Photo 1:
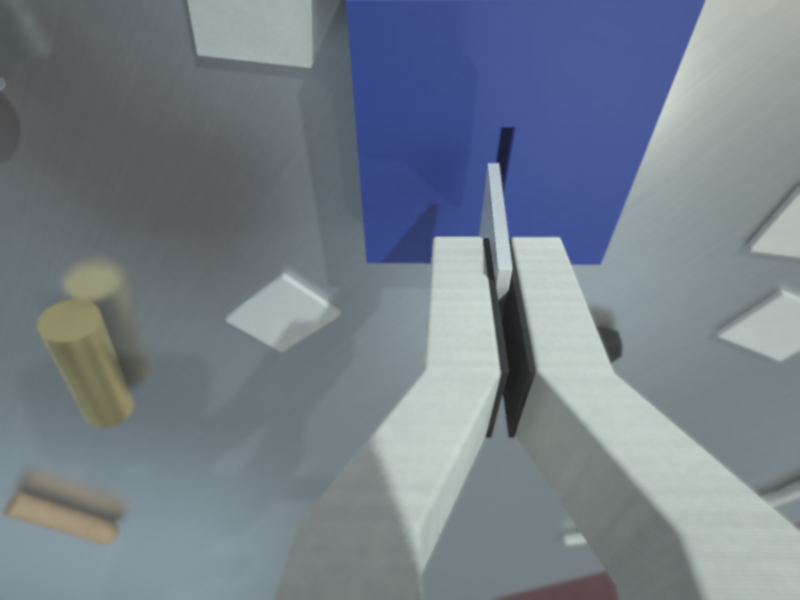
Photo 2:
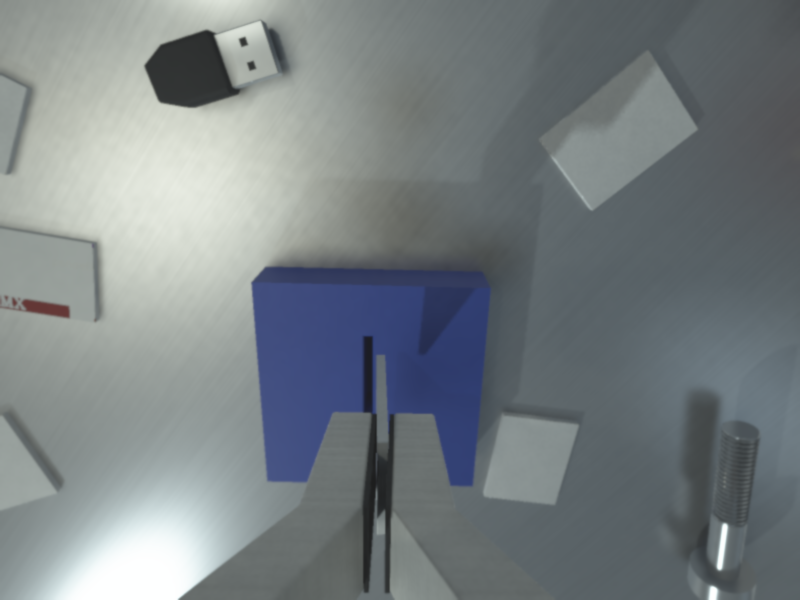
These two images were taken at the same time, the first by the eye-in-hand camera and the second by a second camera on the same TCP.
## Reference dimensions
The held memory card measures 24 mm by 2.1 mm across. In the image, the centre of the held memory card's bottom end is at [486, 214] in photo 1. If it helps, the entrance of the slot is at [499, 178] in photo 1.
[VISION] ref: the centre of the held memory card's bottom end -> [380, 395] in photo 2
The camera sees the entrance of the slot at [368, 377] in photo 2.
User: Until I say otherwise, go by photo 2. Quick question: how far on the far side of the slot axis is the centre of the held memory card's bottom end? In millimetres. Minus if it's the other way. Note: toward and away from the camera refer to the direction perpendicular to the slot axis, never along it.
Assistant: -1.5

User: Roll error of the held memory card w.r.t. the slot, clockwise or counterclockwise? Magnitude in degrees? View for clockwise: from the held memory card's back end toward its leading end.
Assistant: 0 deg

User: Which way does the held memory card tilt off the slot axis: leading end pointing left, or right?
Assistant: left

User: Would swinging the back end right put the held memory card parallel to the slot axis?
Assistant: no

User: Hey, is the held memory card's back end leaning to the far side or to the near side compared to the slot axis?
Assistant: far side

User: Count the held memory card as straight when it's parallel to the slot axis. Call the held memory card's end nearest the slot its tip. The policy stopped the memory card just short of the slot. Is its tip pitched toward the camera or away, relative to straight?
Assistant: Its tip is pitched toward the camera.

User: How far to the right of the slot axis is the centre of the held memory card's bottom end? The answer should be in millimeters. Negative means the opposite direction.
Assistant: 3.7
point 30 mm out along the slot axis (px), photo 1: [517, 272]
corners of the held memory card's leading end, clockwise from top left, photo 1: [487, 162], [498, 163], [485, 258], [476, 258]
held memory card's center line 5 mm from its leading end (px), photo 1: [487, 228]
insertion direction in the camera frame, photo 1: [0.02, -0.74, 0.67]
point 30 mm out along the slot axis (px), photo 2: [359, 443]
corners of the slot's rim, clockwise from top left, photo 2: [363, 336], [373, 336], [372, 415], [363, 415]
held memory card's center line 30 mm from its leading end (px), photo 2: [382, 483]
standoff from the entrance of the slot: 11.5 mm
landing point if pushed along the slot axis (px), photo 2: [382, 373]
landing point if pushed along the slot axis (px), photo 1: [481, 182]

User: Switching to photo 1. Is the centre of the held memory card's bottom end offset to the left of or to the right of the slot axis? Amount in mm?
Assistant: left, 4.0 mm

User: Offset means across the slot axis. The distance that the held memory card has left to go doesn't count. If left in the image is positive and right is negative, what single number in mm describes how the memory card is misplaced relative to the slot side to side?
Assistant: +4.0 mm
